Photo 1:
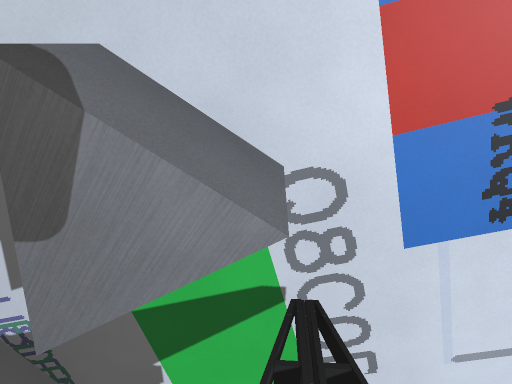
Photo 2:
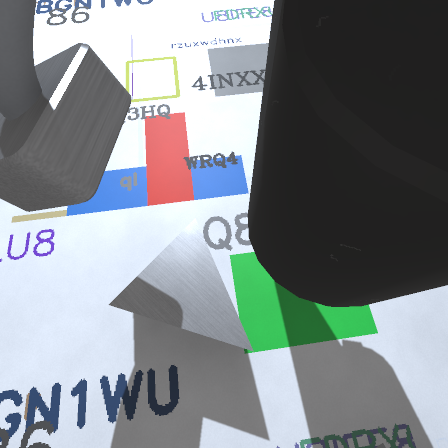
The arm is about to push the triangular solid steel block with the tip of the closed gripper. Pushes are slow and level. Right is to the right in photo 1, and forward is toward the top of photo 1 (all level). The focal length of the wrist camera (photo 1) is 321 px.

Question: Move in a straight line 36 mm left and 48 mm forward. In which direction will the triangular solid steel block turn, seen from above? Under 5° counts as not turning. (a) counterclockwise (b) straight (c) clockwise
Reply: a
